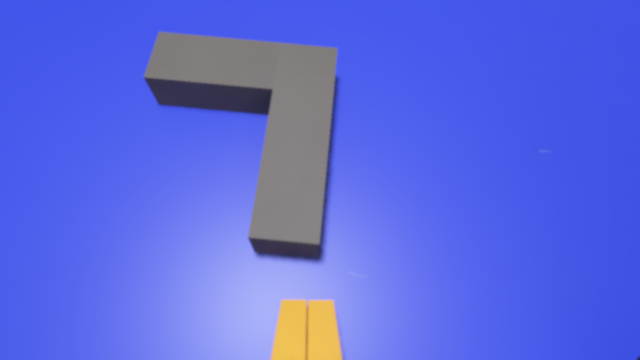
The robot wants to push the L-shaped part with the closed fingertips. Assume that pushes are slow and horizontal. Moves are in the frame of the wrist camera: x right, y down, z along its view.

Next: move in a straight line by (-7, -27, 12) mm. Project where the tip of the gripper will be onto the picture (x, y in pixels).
(289, 221)

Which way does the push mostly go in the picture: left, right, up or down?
up

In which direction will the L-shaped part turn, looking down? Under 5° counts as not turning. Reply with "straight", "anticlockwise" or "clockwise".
straight

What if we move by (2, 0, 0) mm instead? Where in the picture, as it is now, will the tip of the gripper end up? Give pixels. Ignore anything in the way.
(314, 311)
